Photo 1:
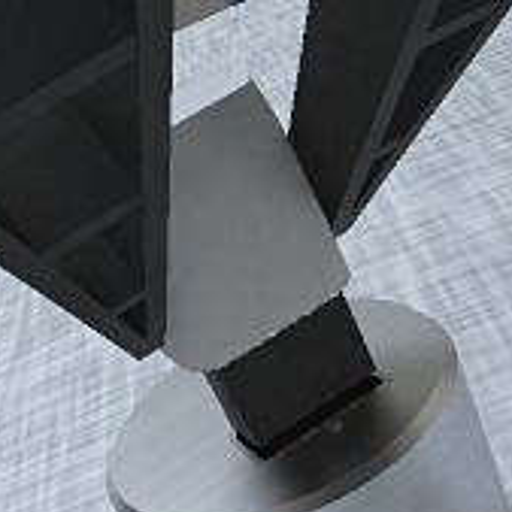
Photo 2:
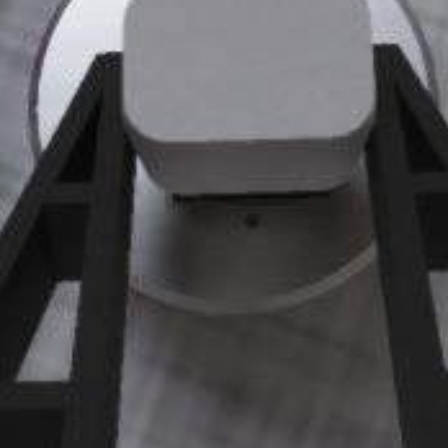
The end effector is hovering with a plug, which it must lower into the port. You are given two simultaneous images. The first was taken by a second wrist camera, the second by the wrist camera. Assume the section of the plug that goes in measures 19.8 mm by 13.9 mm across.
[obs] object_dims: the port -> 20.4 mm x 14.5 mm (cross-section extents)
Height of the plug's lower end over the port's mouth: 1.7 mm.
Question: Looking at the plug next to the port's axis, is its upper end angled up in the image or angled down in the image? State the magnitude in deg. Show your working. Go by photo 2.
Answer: Leading end at (249, 142)
30 mm back along its center line: (248, 88)
If it were straight, that would be at (247, 100)
The difference has a component of 12.3 px up in the image
At about 9.14 px/mm, that's 12.3 / 9.14 = 1.3 mm
Its upper end leans asin(1.3 / 30) = 2° that way, so its leading end points down in the image
=> Up, 2 deg
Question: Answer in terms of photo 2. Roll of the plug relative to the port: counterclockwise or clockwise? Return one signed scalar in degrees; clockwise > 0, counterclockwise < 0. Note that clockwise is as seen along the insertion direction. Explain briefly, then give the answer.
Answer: Across its leading end, its midline runs from (173, 144) to (326, 140)
Matched to the port, that would run from (173, 144) to (325, 139)
So it's rolled about 0°
=> 0
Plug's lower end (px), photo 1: (295, 394)
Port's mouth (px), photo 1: (300, 403)
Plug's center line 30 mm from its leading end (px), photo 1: (201, 208)
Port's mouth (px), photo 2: (249, 144)
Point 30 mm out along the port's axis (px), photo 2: (247, 103)
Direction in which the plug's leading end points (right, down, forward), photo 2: [0.02, 0.26, 0.97]
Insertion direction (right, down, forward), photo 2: [0.02, 0.21, 0.98]
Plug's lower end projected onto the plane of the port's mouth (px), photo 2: (249, 144)
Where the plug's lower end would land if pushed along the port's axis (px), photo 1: (300, 403)
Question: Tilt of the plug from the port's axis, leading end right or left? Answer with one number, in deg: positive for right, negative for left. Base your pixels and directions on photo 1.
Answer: 1
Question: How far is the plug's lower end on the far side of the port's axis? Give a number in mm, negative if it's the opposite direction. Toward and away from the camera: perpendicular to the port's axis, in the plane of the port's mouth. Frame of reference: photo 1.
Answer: 0.0
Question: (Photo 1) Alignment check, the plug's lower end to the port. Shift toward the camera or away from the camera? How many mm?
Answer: 0.0 mm
